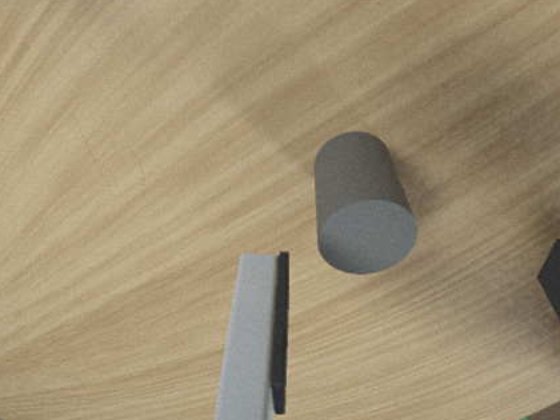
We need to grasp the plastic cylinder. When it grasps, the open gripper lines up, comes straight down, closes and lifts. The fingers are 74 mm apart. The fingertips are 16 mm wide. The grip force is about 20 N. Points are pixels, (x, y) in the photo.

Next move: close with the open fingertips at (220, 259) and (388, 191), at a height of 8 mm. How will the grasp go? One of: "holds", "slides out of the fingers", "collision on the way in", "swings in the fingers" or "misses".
collision on the way in
